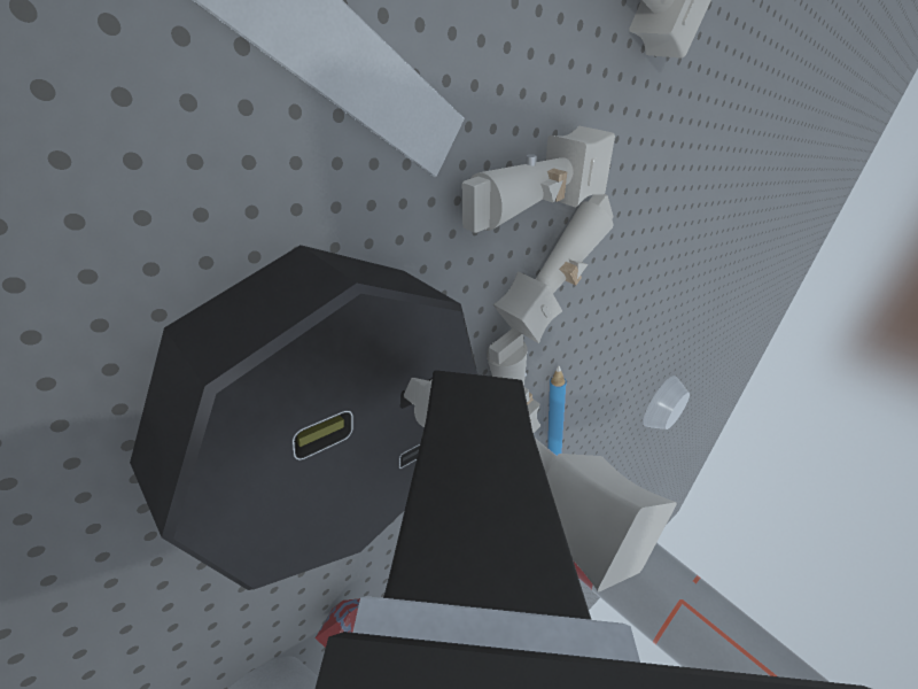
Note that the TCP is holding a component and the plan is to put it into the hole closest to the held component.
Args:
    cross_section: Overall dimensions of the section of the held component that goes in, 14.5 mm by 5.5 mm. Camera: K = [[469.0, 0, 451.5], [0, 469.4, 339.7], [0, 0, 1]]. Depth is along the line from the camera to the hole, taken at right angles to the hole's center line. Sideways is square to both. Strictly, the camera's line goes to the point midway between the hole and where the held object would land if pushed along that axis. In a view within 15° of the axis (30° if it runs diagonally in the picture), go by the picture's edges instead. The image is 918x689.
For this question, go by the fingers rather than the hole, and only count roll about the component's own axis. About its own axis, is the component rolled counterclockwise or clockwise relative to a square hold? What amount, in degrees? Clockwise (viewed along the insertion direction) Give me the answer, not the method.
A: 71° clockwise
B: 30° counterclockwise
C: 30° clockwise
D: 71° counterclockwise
C

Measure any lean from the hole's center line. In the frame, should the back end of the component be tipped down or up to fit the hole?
down

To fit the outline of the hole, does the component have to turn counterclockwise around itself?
Yes

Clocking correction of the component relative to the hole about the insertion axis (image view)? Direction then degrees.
CCW 30 deg

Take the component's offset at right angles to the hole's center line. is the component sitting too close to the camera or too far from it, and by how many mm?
too close to the camera, 6.0 mm

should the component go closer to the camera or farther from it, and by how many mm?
farther from the camera, 6.0 mm

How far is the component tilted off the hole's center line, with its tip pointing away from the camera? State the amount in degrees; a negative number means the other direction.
5

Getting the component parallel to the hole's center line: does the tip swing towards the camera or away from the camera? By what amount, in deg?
Towards, 5°

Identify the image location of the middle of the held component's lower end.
(426, 390)

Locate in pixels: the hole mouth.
(422, 390)

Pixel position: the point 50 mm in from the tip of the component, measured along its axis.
(591, 508)

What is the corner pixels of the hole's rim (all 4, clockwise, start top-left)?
(400, 391), (444, 372), (442, 390), (399, 409)

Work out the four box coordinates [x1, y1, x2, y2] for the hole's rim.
[399, 372, 444, 409]

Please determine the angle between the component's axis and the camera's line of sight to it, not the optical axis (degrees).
49°

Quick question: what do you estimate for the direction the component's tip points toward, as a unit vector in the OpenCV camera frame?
[-0.65, -0.37, 0.66]

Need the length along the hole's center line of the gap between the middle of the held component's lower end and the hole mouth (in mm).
5.2 mm

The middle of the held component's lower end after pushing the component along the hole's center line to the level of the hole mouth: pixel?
(413, 380)
